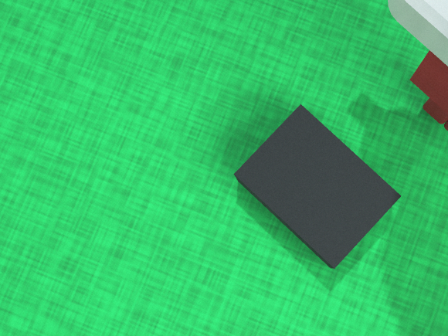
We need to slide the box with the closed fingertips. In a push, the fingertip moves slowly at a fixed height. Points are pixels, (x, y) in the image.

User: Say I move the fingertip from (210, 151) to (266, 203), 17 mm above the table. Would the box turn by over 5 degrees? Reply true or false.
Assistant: true
